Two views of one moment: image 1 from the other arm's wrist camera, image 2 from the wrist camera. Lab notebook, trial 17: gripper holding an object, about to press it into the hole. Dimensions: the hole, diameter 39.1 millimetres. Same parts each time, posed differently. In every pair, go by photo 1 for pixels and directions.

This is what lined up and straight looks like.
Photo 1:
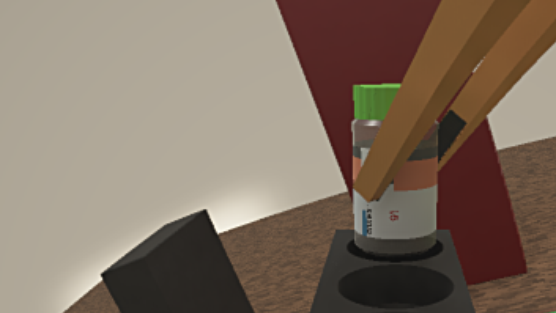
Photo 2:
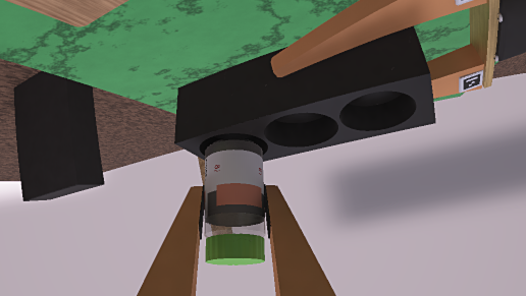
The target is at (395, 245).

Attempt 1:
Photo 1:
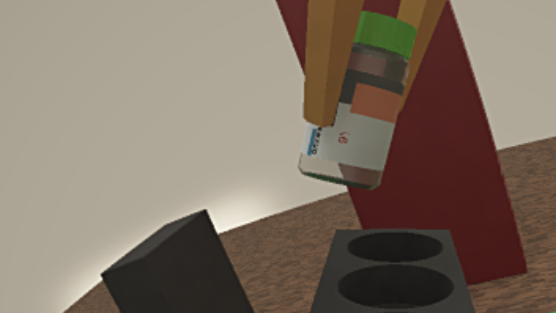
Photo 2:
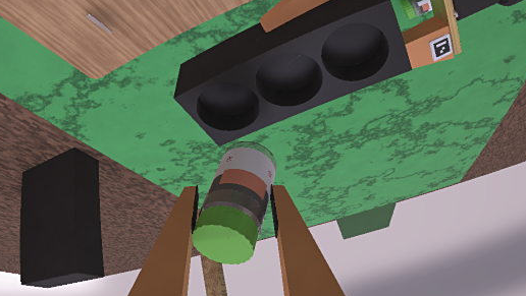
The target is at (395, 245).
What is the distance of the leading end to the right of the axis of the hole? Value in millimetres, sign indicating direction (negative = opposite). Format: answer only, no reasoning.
-22.2

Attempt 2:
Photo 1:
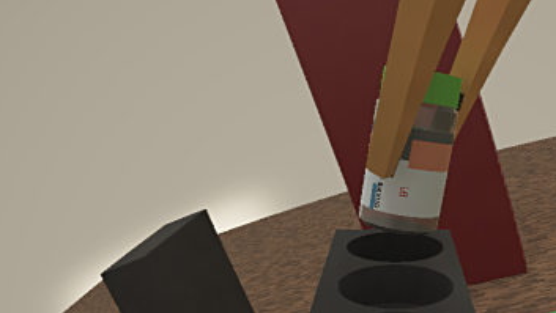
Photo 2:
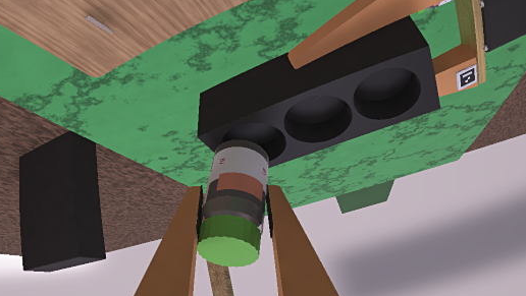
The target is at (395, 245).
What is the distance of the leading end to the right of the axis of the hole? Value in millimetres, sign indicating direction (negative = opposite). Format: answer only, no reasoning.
0.8

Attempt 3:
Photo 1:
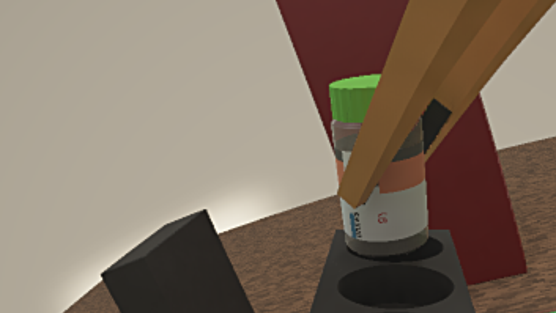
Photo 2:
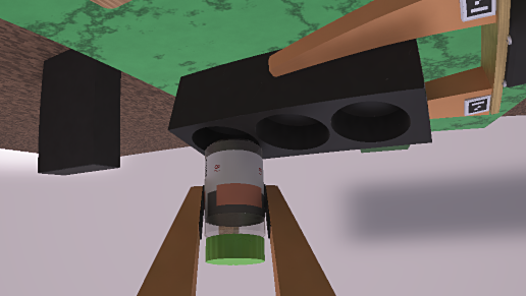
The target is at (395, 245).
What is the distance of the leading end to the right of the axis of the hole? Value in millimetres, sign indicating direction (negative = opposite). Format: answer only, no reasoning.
-3.0

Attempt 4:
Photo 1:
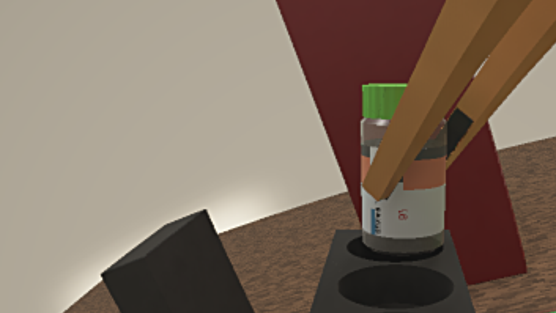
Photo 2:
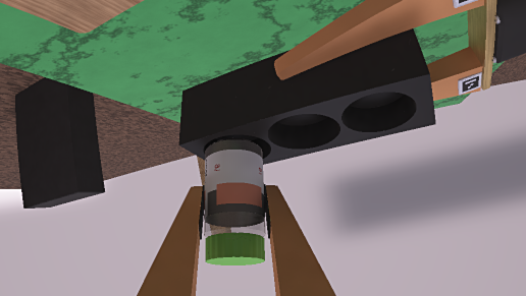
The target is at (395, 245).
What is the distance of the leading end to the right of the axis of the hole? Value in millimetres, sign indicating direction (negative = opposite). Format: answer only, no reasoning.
3.2
